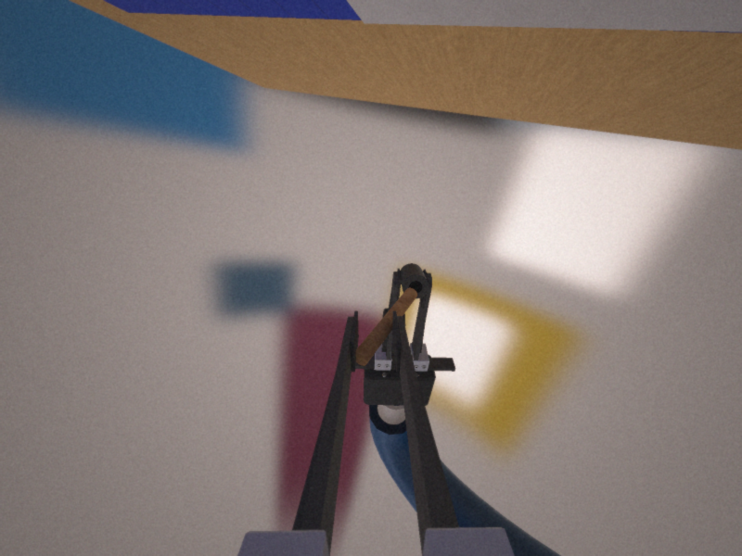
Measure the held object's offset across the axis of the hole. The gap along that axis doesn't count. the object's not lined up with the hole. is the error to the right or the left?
to the left

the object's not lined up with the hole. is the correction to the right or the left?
to the right

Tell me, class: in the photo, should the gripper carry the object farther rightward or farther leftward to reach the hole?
It should carry it farther rightward.

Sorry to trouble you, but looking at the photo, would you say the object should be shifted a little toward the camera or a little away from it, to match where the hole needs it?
away

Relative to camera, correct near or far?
Far

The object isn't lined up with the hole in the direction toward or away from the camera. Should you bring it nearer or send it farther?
Farther

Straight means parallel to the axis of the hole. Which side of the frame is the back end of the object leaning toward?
Left
